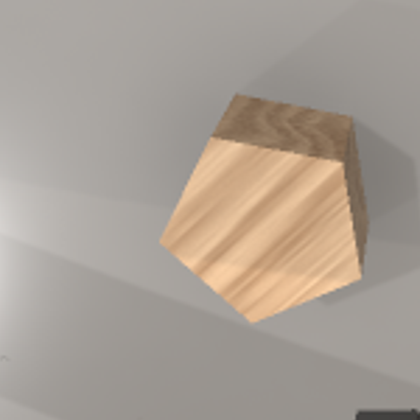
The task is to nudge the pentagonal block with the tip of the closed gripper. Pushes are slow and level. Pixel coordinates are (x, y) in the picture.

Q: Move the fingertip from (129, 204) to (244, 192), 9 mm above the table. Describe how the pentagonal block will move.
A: It slides along with almost no turn.
